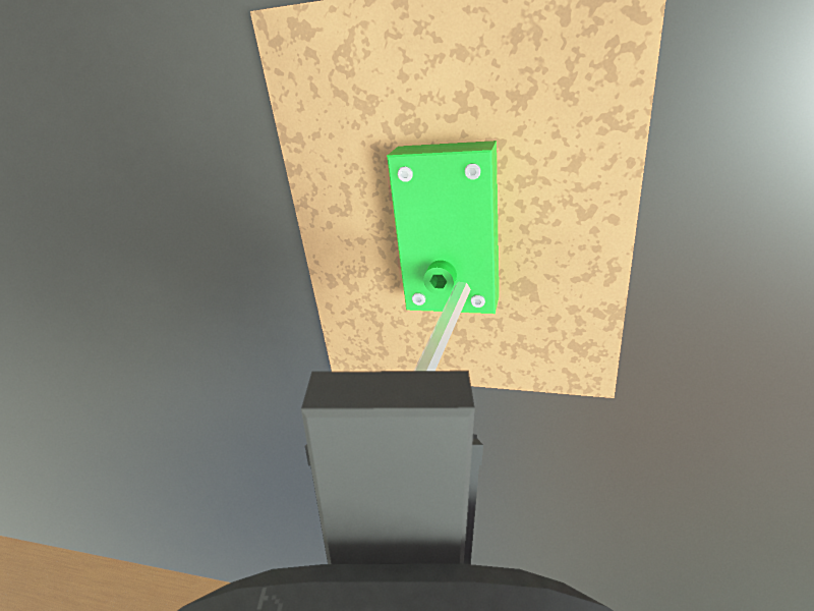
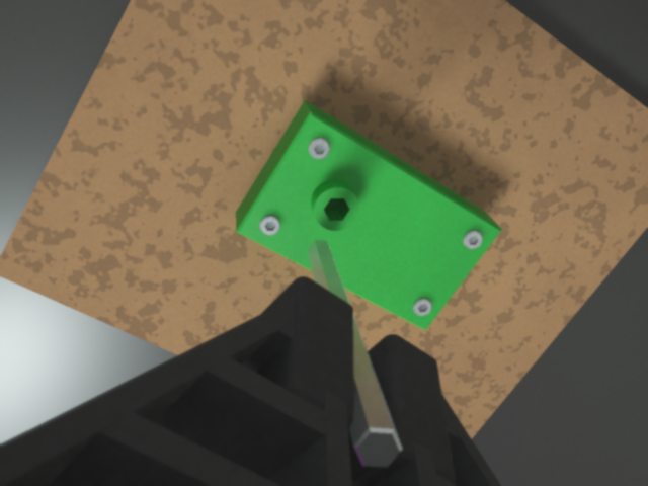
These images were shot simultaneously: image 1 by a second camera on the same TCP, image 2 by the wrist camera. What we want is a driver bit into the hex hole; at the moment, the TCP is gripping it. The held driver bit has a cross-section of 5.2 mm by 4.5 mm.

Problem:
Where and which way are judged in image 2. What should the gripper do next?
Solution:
Tilt the driver bit's rear end 9° farther from the camera, pivoting on its tip. Turn it 5° counterclockwise, as seen from its rear end. Shift the driver bit 6.5 mm right and 5.6 mm closer to the camera. Then slide it straight in.
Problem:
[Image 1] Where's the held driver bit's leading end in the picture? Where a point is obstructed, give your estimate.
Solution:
(462, 287)
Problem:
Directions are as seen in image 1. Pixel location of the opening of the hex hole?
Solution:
(438, 281)
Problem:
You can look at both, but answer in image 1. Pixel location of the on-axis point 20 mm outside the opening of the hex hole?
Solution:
(424, 313)
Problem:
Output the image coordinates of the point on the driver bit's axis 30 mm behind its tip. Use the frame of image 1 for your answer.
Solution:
(433, 351)
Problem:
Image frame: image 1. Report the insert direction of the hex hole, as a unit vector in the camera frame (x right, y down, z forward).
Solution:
[0.26, -0.50, 0.83]
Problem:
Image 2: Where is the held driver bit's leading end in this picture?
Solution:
(319, 249)
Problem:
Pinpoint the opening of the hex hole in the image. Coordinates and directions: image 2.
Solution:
(336, 209)
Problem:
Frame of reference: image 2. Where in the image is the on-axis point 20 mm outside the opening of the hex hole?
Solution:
(352, 246)
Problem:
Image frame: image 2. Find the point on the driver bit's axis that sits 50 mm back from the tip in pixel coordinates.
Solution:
(347, 345)
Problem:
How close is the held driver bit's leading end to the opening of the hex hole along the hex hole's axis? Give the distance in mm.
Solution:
4.3 mm
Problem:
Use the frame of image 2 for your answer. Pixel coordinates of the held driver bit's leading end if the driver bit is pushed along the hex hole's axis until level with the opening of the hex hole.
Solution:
(316, 242)
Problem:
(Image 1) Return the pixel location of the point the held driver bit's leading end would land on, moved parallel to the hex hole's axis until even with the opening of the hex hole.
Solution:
(464, 281)
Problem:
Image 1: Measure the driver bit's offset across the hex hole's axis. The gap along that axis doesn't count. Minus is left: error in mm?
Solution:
7.8 mm
